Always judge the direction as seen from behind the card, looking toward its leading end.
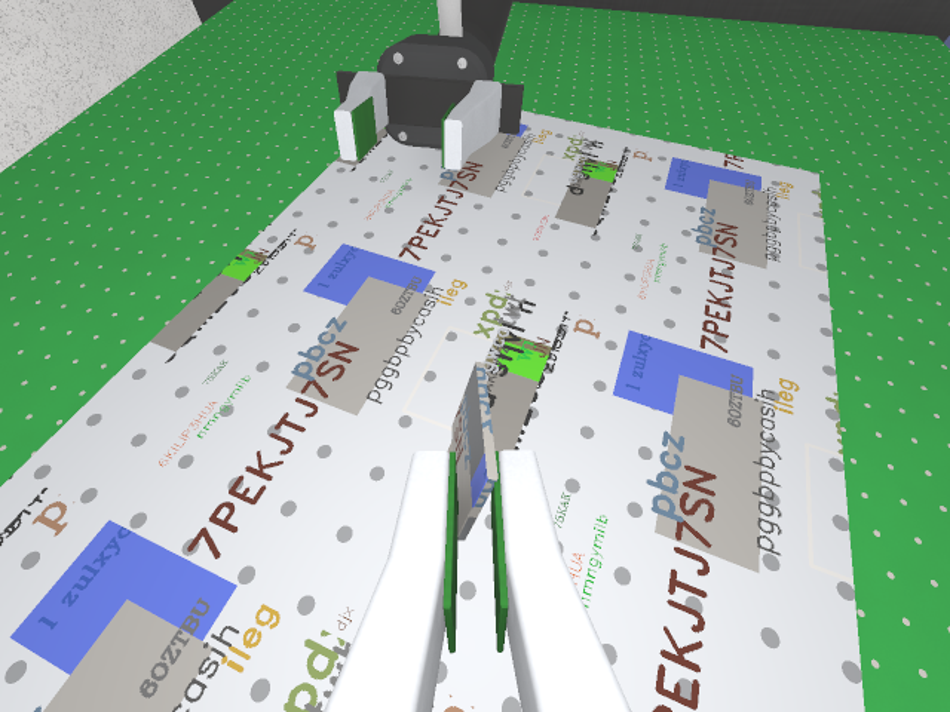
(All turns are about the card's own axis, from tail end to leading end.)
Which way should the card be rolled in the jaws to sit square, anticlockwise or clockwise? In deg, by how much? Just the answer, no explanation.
Anticlockwise, 15.9°

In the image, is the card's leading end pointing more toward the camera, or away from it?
Away

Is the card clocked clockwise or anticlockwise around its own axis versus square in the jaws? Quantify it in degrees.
Clockwise, 15.9°
